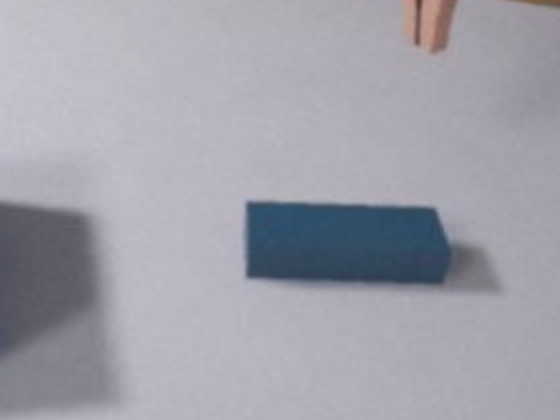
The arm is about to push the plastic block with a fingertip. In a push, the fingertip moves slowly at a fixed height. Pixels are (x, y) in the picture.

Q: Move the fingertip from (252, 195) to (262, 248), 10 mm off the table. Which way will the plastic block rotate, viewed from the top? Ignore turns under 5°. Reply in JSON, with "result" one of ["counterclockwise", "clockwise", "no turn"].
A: {"result": "counterclockwise"}

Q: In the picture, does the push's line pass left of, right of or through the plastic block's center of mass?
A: Left of it

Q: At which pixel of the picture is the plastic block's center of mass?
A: (342, 241)

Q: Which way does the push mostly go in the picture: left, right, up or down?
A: down
